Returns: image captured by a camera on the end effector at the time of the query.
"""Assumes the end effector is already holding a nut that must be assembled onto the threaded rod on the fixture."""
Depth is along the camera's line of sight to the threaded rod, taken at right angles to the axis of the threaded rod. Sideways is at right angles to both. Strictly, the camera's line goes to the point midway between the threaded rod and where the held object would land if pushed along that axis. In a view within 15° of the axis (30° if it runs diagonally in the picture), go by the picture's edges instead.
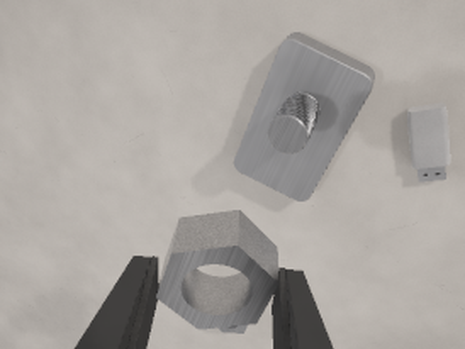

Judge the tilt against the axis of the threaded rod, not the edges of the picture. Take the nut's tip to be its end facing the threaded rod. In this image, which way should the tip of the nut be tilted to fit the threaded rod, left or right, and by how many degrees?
Right, 15.5 degrees
